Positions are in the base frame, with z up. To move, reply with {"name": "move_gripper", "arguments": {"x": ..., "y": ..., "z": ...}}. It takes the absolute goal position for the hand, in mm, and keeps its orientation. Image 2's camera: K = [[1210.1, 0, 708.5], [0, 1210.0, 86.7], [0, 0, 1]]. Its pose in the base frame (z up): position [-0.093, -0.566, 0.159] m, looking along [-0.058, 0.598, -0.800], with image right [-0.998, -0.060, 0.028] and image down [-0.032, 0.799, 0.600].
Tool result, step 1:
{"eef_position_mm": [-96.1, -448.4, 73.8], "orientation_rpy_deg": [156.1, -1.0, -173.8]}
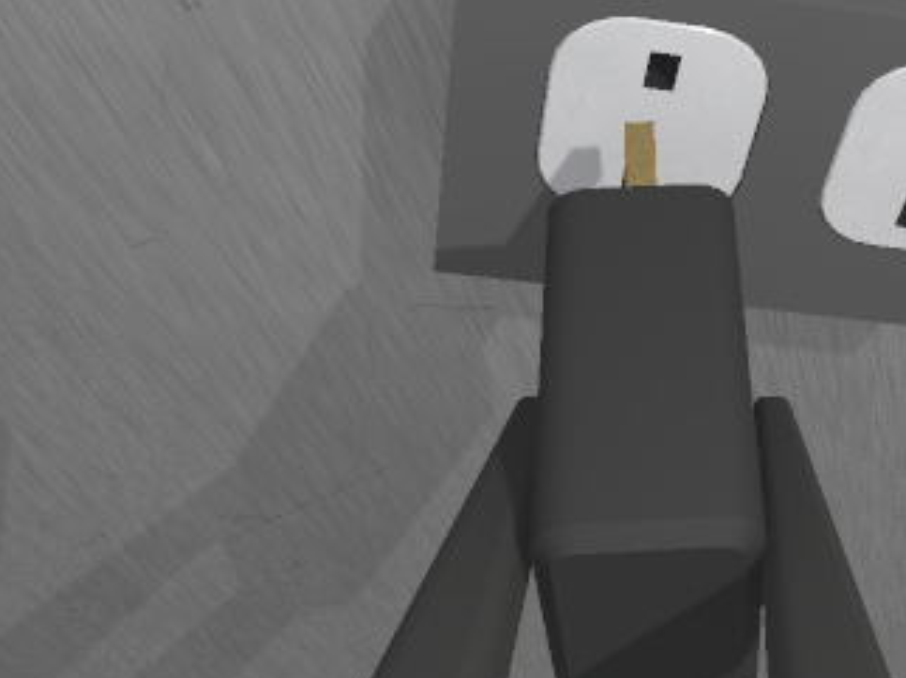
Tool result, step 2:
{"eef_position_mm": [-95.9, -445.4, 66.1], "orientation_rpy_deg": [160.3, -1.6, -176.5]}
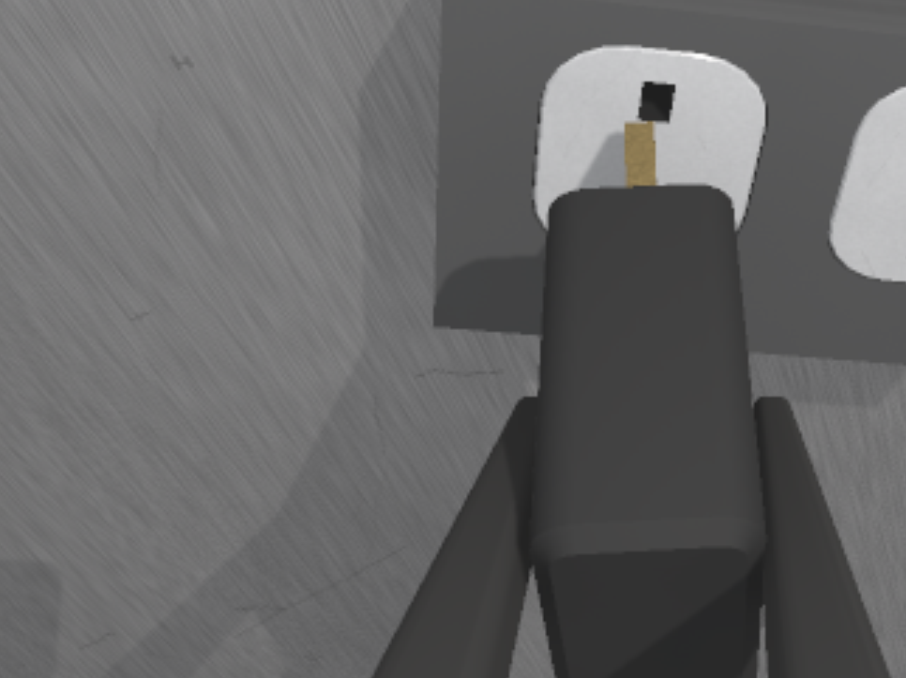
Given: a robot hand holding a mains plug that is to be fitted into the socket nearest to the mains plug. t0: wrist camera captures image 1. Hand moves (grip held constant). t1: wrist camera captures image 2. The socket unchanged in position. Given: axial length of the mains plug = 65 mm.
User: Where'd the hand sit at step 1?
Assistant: [-96.1, -448.4, 73.8]
